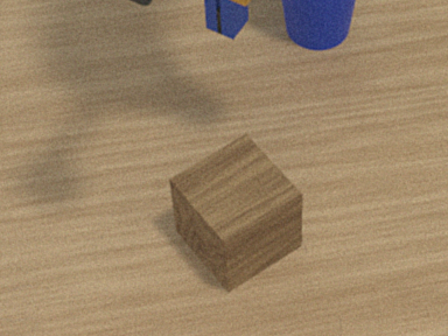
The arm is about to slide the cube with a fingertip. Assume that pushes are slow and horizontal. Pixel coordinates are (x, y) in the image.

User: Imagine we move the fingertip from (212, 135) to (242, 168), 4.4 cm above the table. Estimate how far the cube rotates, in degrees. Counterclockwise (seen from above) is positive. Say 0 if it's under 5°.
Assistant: -17
